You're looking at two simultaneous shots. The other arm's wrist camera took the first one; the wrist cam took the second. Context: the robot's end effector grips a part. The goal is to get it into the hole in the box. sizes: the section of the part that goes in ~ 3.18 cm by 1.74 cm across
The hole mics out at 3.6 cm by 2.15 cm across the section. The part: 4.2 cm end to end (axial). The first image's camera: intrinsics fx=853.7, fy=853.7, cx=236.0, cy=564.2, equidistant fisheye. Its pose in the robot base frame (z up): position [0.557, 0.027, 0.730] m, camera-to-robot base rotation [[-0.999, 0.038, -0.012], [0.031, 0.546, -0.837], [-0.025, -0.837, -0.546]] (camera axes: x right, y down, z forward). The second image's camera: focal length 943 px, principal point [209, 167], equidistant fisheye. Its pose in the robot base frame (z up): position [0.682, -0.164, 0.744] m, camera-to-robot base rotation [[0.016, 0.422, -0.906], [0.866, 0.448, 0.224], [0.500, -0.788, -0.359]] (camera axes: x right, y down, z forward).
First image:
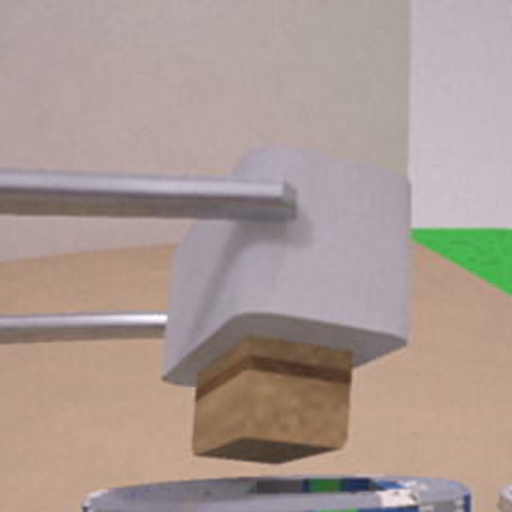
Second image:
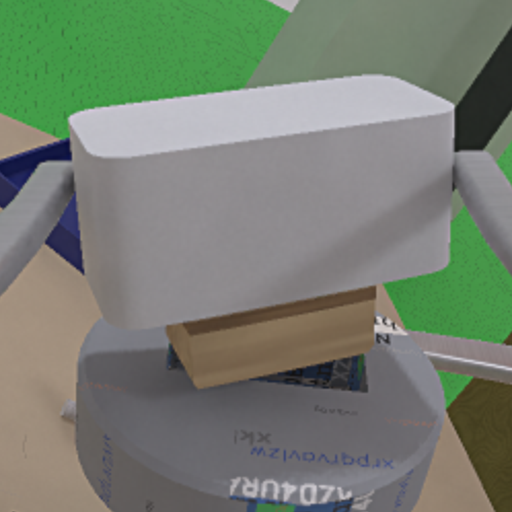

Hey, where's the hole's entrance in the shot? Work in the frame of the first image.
[314, 484]
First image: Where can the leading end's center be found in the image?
[262, 452]
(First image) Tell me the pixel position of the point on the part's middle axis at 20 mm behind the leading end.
[270, 339]
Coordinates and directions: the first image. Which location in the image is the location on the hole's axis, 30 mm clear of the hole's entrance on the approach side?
[308, 309]
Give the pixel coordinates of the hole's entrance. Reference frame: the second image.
[268, 346]
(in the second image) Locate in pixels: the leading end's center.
[268, 348]
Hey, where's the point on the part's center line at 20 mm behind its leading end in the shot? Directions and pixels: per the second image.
[265, 242]
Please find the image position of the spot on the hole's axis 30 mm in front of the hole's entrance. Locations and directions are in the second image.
[291, 201]
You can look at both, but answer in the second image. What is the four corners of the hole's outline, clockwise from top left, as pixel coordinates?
[176, 302], [360, 324], [368, 392], [164, 369]
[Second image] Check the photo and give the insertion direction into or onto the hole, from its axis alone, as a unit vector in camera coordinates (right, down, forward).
[-0.10, 0.90, 0.42]
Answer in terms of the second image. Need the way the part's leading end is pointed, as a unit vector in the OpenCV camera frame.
[0.05, 0.95, 0.32]
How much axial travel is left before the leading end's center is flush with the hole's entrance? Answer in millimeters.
5.8 mm
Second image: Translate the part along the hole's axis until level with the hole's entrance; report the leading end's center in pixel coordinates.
[264, 374]
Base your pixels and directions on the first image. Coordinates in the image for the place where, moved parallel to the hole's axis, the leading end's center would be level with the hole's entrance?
[263, 486]
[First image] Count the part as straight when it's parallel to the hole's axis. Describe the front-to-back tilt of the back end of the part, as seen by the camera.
Leaning away from the camera
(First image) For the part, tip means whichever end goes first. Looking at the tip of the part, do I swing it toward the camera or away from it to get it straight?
Away
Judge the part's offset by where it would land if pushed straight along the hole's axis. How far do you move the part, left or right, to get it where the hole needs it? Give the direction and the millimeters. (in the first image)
8.7 mm right
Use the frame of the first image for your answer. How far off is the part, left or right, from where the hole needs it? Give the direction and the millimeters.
8.7 mm left
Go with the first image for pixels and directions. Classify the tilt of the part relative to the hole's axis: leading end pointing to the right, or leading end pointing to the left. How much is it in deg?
left, 6°
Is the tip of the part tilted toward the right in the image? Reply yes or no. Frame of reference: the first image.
no
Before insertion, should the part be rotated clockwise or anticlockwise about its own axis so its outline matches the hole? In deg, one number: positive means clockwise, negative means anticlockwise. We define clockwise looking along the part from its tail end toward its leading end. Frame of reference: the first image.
21
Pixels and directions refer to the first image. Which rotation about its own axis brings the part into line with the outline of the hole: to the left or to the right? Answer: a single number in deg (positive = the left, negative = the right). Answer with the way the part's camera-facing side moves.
21
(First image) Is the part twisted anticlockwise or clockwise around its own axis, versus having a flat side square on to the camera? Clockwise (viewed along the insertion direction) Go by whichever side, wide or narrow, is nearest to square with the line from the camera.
anticlockwise
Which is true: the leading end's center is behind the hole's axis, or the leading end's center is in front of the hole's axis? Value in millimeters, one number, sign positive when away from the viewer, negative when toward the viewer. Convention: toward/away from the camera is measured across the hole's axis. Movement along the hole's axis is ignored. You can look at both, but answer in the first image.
0.7
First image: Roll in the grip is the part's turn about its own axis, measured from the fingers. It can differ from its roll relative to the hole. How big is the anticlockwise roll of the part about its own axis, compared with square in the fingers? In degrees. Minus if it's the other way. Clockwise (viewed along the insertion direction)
21
